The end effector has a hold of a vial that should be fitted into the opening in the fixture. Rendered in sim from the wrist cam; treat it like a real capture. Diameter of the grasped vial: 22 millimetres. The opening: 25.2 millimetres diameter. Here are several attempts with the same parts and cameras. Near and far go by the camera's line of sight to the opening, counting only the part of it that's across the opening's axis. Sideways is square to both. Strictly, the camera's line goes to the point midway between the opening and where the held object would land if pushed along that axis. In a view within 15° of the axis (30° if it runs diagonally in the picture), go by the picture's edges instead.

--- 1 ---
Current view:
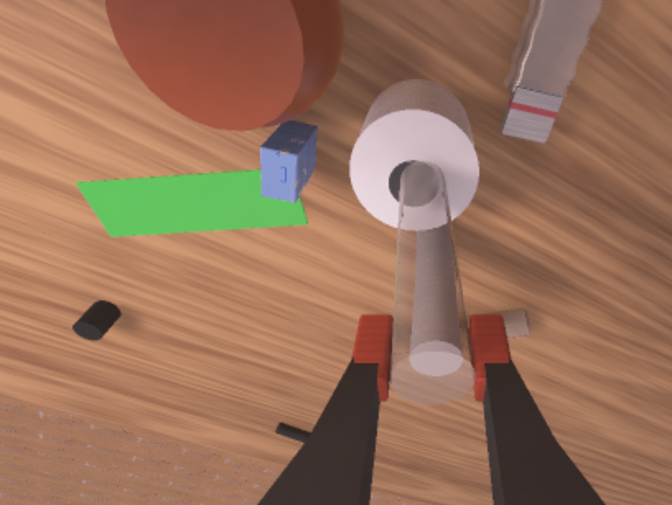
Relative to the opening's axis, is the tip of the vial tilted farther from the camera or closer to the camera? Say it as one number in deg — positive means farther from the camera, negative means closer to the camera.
0
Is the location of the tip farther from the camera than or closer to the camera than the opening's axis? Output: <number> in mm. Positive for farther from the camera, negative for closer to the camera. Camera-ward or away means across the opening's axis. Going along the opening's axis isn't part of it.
-2.5
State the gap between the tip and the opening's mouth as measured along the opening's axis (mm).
0.9 mm

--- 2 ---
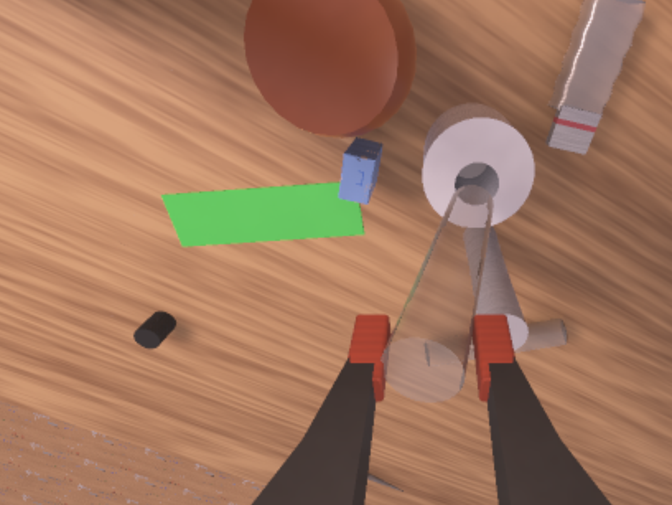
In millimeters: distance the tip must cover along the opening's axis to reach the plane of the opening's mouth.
Unclear at this size: roughly 22 to 46 mm. A closer look would help.

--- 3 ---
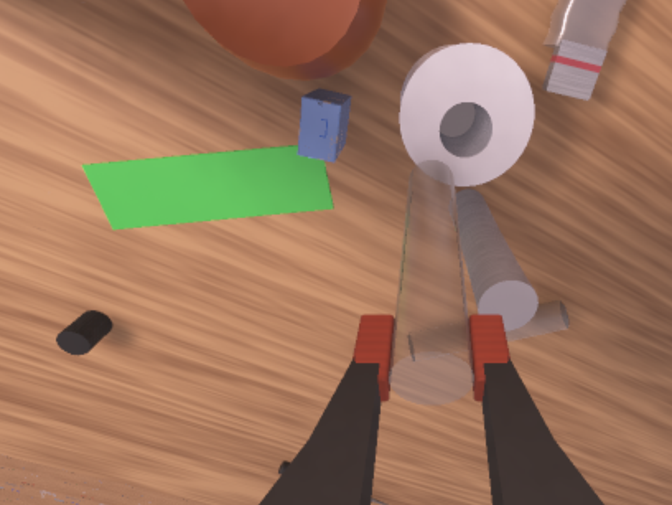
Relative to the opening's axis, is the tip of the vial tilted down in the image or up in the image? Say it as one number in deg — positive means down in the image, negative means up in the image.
-9
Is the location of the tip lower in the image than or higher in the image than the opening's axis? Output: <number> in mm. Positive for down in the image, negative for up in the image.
22.8
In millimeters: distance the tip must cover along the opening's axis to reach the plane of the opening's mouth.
Unclear from nearly end-on: roughly 0 to 16 mm. A side view would help.

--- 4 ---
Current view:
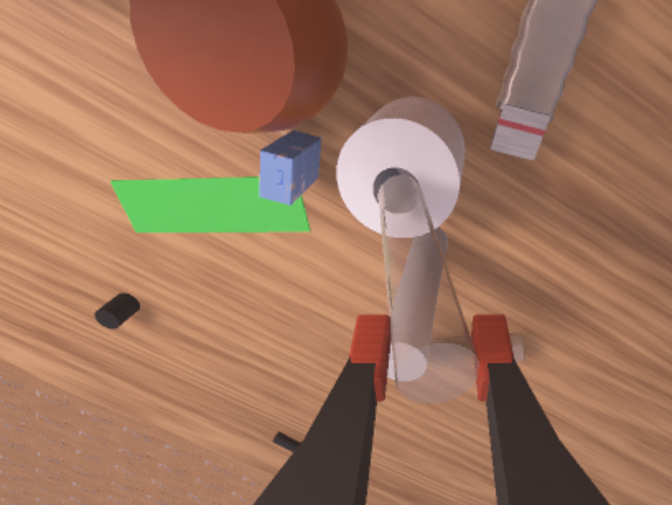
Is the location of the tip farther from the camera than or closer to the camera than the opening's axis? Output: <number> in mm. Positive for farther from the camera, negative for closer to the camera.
-1.7
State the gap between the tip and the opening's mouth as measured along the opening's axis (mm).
6.1 mm

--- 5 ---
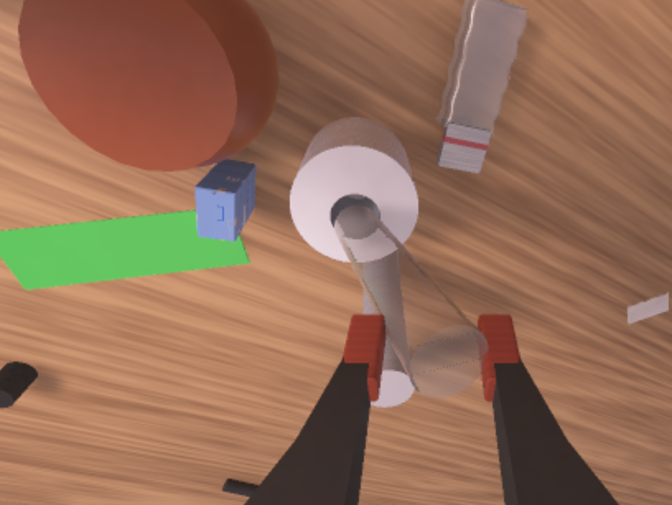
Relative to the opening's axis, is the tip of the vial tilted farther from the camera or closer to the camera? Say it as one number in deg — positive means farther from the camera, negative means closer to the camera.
10
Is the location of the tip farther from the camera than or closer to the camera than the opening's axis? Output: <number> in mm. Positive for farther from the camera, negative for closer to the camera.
3.2
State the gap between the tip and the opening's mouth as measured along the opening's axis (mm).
2.9 mm

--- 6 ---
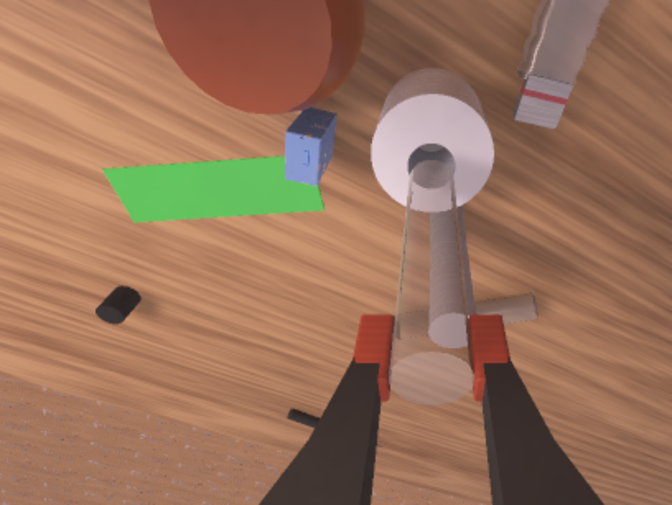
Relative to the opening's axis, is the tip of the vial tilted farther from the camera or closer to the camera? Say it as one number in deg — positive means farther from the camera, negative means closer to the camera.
0
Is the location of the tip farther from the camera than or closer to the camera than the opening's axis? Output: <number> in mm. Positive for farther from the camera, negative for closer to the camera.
0.0
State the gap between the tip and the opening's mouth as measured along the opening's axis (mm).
15.8 mm

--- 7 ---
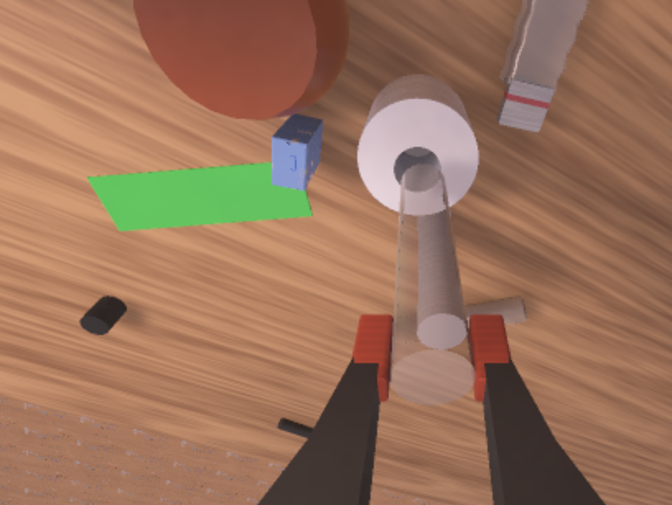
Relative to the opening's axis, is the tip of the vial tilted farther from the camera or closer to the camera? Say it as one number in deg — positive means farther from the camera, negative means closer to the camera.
0
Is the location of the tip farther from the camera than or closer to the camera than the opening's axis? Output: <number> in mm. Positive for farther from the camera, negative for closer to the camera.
-0.1
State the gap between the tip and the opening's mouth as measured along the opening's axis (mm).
17.5 mm

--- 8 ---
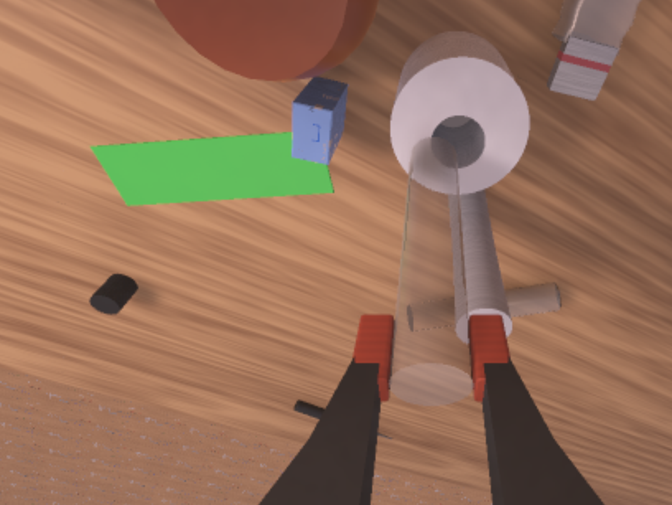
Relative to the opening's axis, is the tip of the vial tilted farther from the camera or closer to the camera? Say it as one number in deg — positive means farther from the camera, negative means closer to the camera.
-5
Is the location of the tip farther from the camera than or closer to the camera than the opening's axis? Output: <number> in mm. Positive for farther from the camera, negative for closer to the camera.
5.8
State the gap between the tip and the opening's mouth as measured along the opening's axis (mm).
1.0 mm
